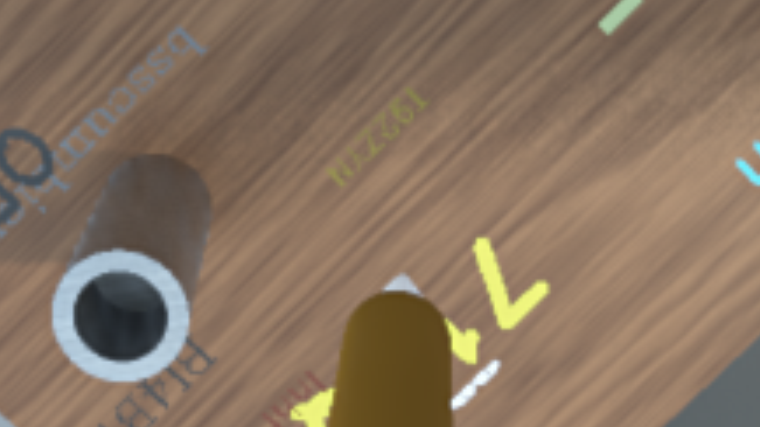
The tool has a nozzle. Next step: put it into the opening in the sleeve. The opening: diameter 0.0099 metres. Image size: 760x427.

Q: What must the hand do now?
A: Tilt the nozzle's tail end 3 degrees right, pivoting on its tip. Move the nozzle 28.7 mm left and 10.6 mm down in the image. Then slide it straight in.

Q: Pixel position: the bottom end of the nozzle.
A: (402,283)

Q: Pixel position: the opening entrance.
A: (120,316)

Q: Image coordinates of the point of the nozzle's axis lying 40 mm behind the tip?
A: (393,389)

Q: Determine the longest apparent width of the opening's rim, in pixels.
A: 96 px

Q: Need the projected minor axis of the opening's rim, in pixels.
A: 90 px

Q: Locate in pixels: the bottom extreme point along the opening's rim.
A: (123,362)

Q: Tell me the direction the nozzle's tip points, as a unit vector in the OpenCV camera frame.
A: [-0.08, -0.30, 0.95]

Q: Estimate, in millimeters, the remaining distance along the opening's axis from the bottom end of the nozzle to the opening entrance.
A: Hard to tell when looking along the axis: probably 32 to 59 mm. A look from the side would help.

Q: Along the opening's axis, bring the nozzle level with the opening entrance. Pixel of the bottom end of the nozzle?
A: (391,210)
